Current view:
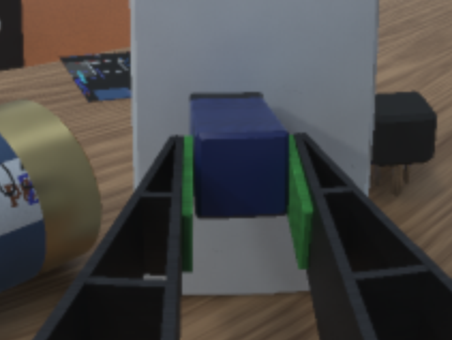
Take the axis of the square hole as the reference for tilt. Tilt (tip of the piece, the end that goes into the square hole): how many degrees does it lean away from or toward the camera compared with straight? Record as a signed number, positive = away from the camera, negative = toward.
10°
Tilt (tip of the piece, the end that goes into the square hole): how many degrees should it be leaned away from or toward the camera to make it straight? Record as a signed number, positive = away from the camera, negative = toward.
-10°
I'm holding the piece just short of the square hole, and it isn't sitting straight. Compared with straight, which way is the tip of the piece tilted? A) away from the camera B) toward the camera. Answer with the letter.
A
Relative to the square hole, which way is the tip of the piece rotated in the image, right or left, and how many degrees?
Left, 3 degrees
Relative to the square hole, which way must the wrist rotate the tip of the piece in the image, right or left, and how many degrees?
Right, 3 degrees
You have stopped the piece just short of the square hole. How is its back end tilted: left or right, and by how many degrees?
Right, 3°
